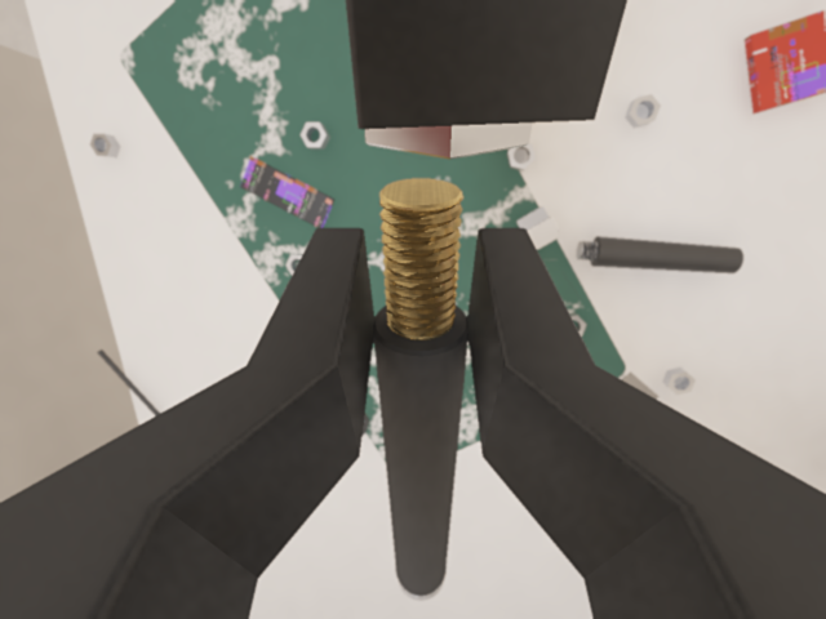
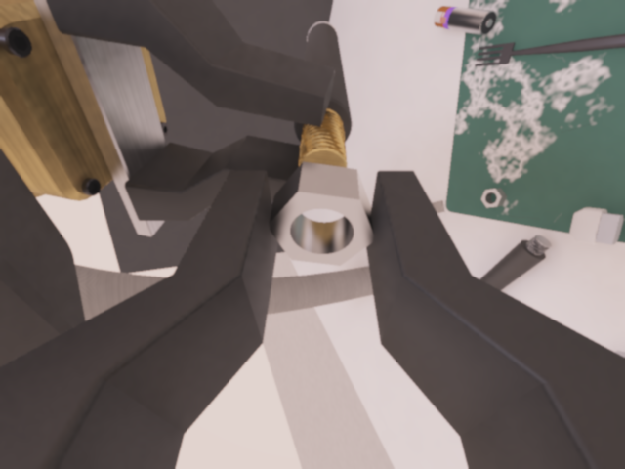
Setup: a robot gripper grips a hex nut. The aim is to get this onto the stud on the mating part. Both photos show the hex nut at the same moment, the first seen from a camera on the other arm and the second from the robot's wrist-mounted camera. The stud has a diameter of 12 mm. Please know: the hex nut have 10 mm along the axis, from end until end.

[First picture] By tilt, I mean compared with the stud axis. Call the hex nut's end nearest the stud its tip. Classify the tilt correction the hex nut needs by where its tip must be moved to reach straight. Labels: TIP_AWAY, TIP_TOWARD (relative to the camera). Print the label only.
TIP_TOWARD
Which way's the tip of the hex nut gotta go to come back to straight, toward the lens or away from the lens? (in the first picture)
Toward
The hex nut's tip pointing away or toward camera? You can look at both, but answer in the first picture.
away
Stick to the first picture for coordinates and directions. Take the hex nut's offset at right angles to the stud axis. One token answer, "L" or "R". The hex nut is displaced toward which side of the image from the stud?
R
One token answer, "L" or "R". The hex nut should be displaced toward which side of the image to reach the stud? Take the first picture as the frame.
L
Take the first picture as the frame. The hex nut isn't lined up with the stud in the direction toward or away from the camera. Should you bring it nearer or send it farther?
Nearer
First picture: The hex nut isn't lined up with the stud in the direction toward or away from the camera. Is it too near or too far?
Too far
